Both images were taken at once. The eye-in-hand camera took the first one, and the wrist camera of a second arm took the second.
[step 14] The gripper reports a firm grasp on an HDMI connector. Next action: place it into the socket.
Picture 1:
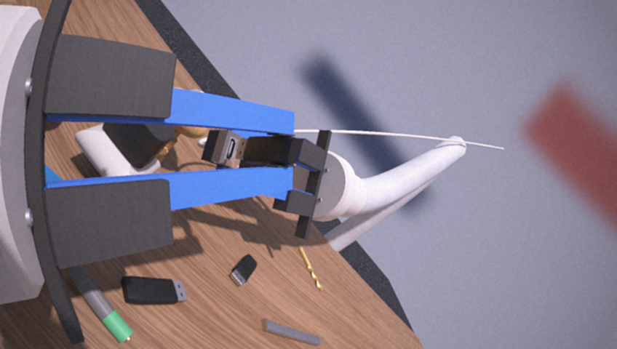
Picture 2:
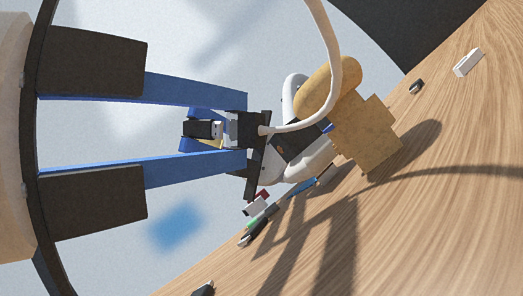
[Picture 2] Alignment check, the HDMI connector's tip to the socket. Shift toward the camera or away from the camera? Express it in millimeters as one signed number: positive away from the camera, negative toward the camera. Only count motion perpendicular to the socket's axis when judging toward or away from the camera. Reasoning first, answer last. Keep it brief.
Leading end at (221, 130), socket at (232, 130)
Gap along the axis ≈ 11.9 mm
Pushed straight in, it lands at (233, 130)
Its miss has a component of 1.7 px away from the camera
Scale that way ≈ 0.81 px/mm
Offset = 1.7 / 0.81 = 2.1 mm
Final answer: -2.1

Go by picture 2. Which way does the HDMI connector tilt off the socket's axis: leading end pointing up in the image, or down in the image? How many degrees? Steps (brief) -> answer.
Leading end at (221, 130)
30 mm back along its center line: (196, 128)
If it were straight, that would be at (195, 130)
The difference has a component of 1.4 px up in the image
At about 1.15 px/mm, that's 1.4 / 1.15 = 1.2 mm
Its rear end leans asin(1.2 / 30) = 2° that way, so its leading end points down in the image
Final answer: down, 2°
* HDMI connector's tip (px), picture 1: (239, 149)
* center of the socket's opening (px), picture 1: (231, 149)
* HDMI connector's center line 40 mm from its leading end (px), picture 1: (286, 150)
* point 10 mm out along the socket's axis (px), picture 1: (240, 149)
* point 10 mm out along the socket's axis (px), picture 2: (221, 130)
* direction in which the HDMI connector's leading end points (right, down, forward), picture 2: [0.86, 0.10, -0.51]
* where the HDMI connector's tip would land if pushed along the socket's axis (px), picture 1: (228, 148)

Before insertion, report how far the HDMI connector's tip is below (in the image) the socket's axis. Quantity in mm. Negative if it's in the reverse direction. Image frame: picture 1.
-0.4
